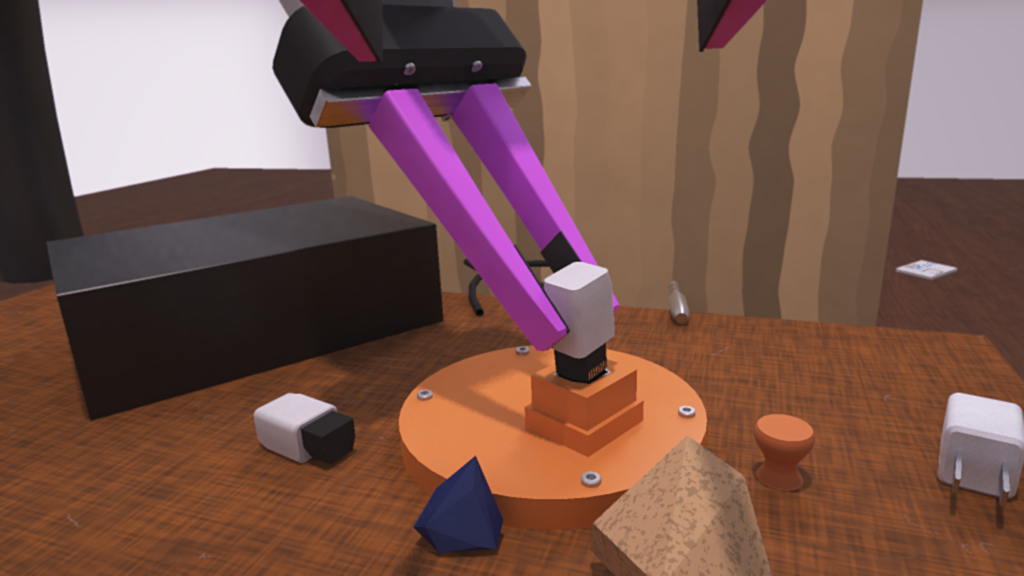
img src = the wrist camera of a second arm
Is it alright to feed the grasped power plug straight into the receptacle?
Not yet. Swing the grasped power plug's top 3.6° right and 7.8° away from the camera, pivoting on its leading end. Then push it straight in.

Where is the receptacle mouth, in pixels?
(584, 372)

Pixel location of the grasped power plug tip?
(583, 368)

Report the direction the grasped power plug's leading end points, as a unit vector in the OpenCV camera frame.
[0.12, 0.89, 0.43]
